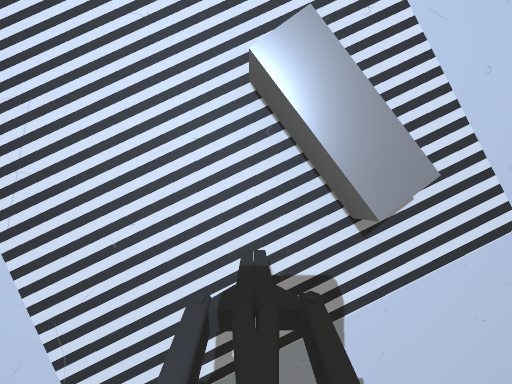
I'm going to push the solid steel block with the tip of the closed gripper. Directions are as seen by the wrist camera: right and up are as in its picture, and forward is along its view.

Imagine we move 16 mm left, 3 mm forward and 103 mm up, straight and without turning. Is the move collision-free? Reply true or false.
true
